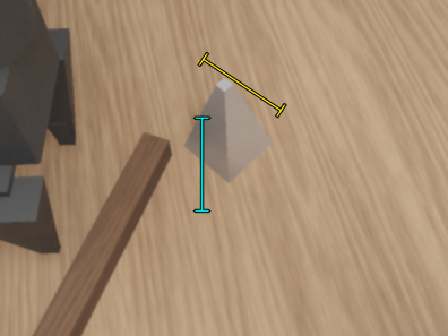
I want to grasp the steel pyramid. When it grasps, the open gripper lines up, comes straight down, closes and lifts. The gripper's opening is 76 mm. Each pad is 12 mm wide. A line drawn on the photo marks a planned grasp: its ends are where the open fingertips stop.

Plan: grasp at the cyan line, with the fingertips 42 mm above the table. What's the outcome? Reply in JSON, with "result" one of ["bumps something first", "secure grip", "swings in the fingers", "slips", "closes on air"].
{"result": "bumps something first"}
